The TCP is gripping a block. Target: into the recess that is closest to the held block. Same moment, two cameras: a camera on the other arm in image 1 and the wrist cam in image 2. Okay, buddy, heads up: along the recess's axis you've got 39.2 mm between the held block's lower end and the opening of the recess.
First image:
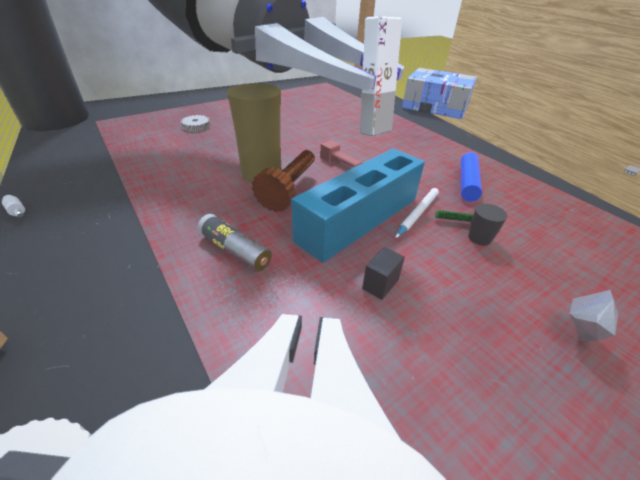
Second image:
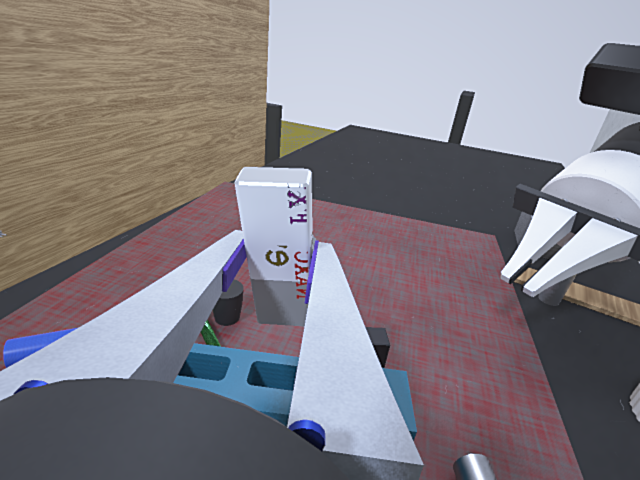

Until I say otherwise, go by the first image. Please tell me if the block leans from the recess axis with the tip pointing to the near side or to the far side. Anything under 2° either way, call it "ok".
near side

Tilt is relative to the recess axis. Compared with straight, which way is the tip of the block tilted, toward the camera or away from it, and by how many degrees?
Toward the camera, 10°

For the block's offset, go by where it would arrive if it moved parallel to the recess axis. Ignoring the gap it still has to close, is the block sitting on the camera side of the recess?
Yes

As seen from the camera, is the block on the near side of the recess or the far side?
near

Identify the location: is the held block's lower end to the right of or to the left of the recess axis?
left

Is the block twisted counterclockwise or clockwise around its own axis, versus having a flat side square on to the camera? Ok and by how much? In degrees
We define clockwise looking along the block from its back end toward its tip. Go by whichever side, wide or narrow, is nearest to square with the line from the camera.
clockwise, 36°

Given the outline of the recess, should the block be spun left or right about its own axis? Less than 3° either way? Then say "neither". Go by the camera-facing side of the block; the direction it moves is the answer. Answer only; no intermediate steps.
neither
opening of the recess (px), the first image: (371, 178)
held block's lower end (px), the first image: (376, 132)
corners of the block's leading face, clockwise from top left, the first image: (360, 133), (379, 128), (391, 130), (372, 136)
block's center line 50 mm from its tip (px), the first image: (381, 54)
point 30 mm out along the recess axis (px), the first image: (376, 143)
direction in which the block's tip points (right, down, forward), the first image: [0.01, 0.86, 0.50]
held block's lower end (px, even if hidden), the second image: (286, 315)
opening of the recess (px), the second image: (276, 375)
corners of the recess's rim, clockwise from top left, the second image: (252, 360), (305, 367), (301, 392), (245, 384)
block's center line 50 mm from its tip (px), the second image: (278, 224)
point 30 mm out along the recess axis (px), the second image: (279, 330)
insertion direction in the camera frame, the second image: [-0.10, 0.87, 0.47]
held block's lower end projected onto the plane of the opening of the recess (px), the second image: (281, 376)
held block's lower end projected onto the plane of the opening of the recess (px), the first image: (369, 179)

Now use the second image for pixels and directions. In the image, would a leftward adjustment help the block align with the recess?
Yes

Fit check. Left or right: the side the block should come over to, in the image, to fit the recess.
Left

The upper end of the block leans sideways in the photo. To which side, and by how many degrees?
Left, 6°

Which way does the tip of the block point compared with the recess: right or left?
Right
